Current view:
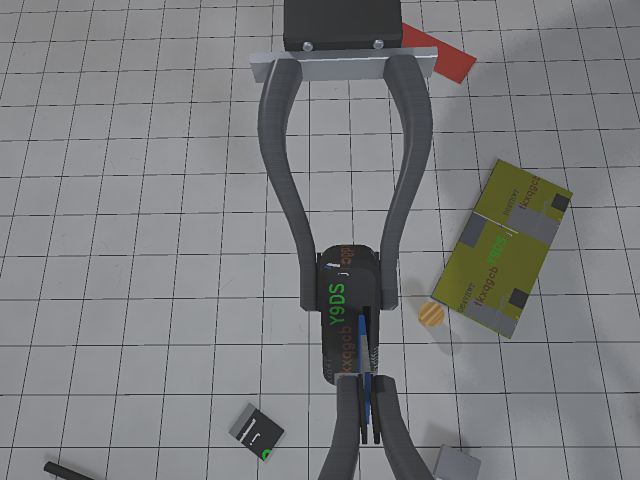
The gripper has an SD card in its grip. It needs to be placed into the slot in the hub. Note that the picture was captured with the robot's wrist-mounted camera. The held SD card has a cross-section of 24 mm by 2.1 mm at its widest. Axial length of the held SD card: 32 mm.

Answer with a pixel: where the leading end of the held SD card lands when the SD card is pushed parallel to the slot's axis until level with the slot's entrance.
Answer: (360, 336)
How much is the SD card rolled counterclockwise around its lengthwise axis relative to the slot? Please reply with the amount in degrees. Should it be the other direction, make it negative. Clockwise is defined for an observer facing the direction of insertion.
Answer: 0
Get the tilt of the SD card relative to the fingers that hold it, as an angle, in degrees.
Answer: 0
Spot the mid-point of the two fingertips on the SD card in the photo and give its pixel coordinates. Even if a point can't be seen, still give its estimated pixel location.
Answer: (365, 379)
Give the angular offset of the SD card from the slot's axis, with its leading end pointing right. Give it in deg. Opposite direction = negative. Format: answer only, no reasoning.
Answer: 0
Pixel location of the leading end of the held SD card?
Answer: (361, 339)
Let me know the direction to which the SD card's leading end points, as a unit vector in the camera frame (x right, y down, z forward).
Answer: [0.02, -0.42, 0.91]
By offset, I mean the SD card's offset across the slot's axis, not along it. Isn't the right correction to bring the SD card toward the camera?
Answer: Yes
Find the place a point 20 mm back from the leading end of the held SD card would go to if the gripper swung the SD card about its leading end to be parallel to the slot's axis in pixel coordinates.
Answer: (364, 374)
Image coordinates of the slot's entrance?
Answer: (366, 332)
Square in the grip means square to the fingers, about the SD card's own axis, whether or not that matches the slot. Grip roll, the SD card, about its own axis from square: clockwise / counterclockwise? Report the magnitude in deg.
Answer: 0 deg
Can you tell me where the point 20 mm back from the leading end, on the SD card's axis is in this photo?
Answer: (364, 374)
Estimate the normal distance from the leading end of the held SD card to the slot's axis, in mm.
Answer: 3
